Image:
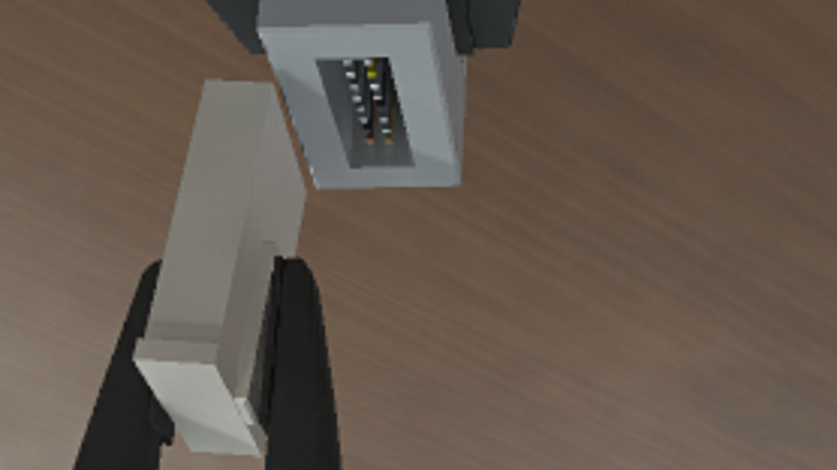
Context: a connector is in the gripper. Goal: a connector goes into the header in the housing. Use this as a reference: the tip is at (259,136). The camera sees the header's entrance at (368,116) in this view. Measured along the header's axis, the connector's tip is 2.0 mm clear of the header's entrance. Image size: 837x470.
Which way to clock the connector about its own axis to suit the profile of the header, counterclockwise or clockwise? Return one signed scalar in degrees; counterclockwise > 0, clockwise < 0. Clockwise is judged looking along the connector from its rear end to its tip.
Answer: 2
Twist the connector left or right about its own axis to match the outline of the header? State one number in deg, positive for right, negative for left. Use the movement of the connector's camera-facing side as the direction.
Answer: -2
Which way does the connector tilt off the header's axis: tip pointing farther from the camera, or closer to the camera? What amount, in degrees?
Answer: farther, 1 degree
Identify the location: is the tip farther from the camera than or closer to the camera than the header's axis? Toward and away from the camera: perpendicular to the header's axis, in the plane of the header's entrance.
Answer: farther
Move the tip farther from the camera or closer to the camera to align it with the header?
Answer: closer
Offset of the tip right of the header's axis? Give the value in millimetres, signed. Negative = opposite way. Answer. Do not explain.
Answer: -11
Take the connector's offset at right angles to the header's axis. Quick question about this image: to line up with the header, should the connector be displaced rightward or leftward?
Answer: It should be displaced rightward.
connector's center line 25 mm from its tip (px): (212,361)
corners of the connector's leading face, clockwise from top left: (205,77), (273,80), (307,189), (246,186)
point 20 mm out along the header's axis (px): (355,295)
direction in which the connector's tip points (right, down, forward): [0.09, -0.88, 0.46]
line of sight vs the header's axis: 57 degrees
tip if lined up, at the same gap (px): (366,133)
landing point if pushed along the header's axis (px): (261,120)
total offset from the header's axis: 11 mm
